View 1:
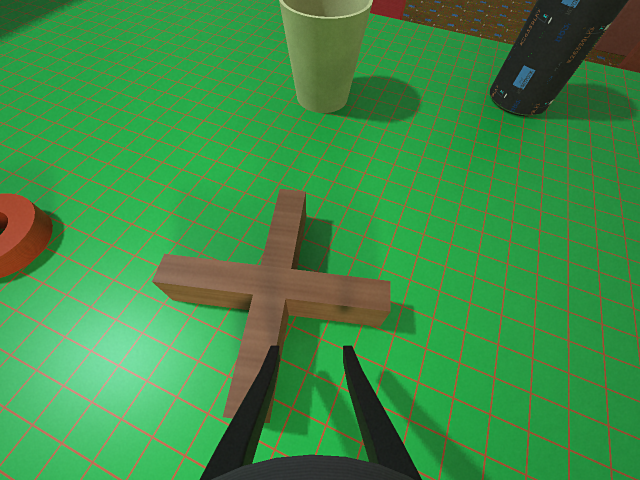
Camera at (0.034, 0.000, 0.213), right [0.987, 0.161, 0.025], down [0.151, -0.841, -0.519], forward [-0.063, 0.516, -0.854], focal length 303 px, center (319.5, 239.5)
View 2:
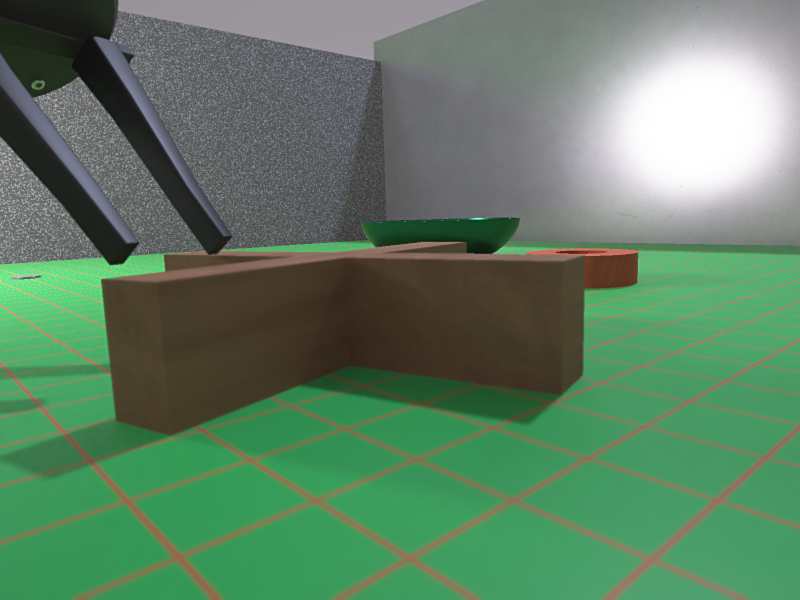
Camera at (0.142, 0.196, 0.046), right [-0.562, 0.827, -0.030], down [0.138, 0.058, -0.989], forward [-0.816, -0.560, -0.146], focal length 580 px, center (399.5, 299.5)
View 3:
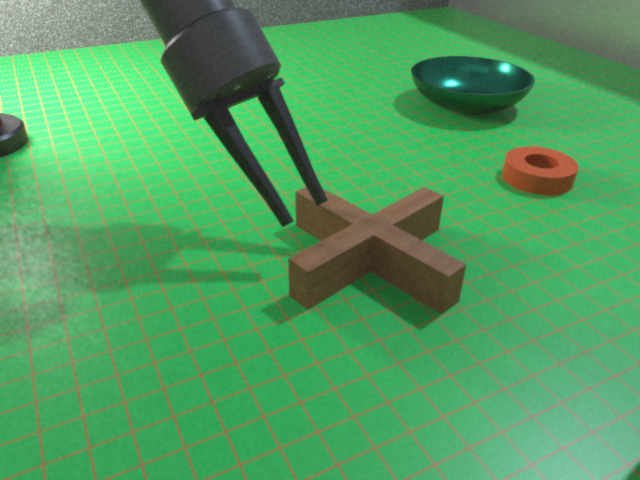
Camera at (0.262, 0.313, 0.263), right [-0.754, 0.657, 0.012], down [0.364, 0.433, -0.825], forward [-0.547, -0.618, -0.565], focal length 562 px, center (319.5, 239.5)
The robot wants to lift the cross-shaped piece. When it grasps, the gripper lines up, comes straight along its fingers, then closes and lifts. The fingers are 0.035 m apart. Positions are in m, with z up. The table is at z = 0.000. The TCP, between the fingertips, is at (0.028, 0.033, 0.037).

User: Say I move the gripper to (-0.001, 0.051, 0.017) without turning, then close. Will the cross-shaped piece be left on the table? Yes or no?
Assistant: No

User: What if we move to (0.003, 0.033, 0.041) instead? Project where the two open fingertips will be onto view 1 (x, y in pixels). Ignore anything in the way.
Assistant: (232, 344) and (296, 344)

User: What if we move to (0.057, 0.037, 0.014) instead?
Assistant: (330, 361) and (386, 361)

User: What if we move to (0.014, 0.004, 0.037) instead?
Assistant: (238, 408) and (307, 407)
